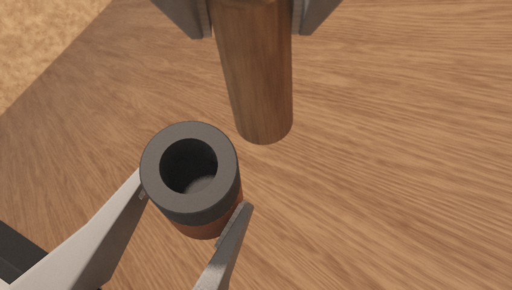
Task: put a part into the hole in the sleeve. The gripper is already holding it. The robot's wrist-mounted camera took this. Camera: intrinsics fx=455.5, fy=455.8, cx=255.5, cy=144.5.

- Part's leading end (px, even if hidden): [264, 121]
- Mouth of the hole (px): [188, 165]
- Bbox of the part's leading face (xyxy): [238, 100, 289, 143]
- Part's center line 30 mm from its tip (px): [253, 39]
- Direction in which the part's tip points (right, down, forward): [0.08, 0.49, 0.87]
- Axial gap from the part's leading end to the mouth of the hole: 3.7 mm
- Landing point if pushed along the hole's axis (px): [264, 127]
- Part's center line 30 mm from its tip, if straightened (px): [265, 56]

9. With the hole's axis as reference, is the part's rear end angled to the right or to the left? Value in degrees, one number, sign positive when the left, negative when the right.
2

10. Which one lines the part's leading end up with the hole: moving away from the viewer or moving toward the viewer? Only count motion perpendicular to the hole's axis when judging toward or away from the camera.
Toward

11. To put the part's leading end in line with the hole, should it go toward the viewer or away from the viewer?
Toward

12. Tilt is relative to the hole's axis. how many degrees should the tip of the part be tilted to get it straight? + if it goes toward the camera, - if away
-9°
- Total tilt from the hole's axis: 9 deg
